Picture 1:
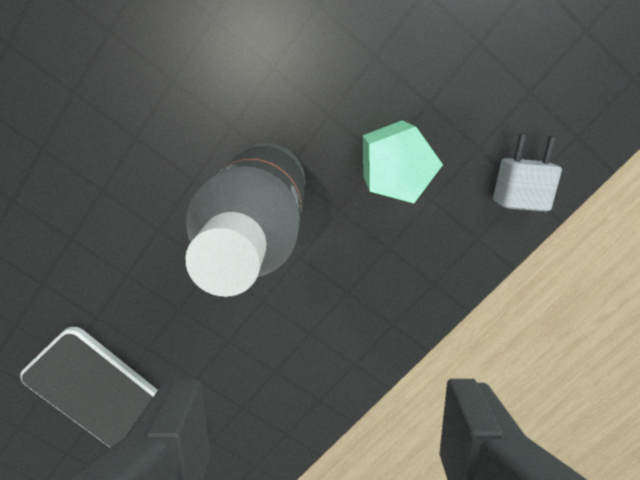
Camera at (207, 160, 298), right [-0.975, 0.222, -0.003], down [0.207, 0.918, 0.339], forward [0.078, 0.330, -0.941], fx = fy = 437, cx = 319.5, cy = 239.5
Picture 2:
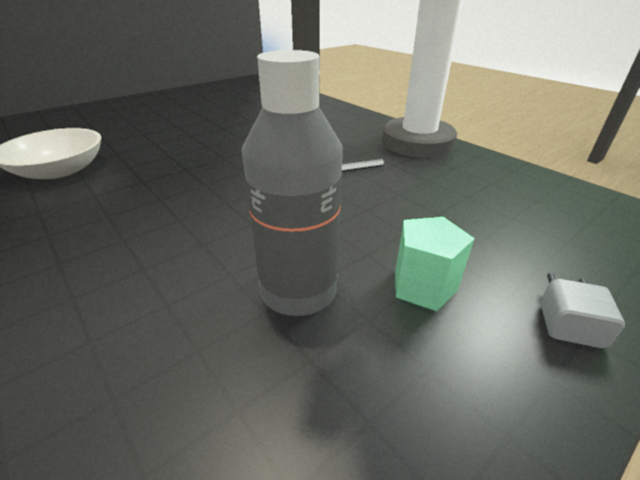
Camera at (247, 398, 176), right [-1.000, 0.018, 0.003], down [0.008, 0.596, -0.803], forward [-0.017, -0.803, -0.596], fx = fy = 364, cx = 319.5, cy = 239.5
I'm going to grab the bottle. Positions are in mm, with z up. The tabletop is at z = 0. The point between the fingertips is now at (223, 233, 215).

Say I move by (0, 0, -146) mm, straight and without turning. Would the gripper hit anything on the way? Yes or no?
Yes

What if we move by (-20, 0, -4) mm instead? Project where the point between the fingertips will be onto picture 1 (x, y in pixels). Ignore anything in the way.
(405, 393)

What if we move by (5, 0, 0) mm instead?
(302, 422)

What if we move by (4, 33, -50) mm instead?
(331, 392)

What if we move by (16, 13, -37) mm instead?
(285, 376)

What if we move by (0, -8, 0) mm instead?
(315, 390)
